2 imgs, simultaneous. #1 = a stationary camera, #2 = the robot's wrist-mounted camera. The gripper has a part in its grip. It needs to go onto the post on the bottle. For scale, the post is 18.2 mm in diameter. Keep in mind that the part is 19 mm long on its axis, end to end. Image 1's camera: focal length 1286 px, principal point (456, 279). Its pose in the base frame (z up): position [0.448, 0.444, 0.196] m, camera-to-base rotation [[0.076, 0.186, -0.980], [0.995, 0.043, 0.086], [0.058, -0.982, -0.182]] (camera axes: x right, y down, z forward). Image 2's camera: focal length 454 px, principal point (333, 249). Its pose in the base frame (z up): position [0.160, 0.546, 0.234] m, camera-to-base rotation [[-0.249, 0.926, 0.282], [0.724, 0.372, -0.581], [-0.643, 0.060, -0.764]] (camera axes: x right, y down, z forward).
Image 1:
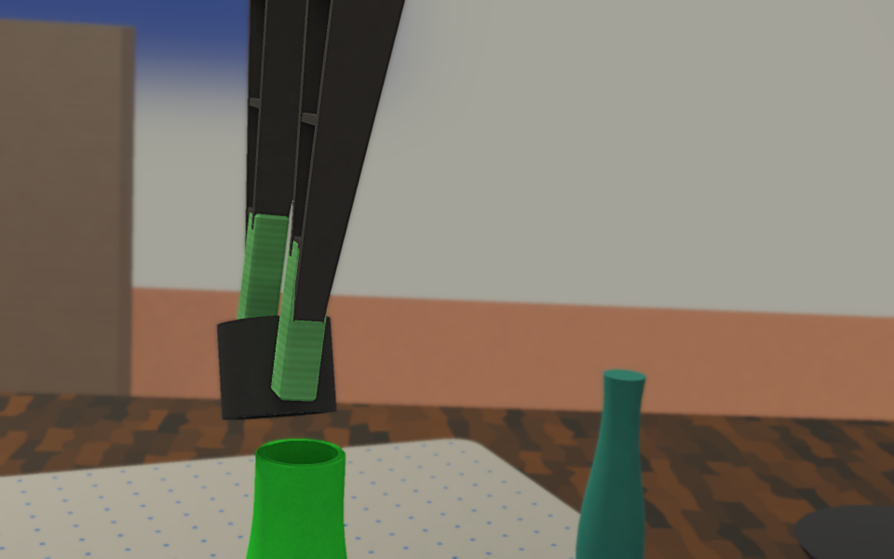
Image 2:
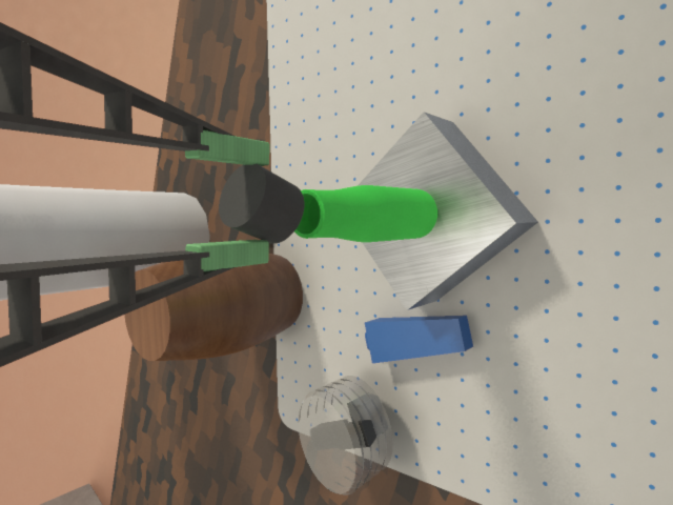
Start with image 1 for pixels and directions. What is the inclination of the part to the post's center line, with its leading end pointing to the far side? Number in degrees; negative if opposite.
-19
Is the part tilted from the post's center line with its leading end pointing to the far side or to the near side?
Near side
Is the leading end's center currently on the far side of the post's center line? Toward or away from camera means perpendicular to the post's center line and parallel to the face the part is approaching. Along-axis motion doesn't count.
No
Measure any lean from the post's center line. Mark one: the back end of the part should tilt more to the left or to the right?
right
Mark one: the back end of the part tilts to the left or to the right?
left
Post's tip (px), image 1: (300, 452)
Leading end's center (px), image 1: (279, 415)
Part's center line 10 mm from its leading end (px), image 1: (276, 365)
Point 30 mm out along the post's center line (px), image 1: (306, 306)
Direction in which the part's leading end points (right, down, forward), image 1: [0.08, 0.99, -0.13]
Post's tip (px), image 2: (305, 213)
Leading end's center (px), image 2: (280, 213)
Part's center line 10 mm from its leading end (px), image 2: (260, 204)
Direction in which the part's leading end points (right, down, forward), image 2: [0.61, 0.28, 0.74]
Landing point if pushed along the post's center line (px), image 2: (296, 213)
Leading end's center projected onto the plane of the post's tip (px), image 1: (278, 453)
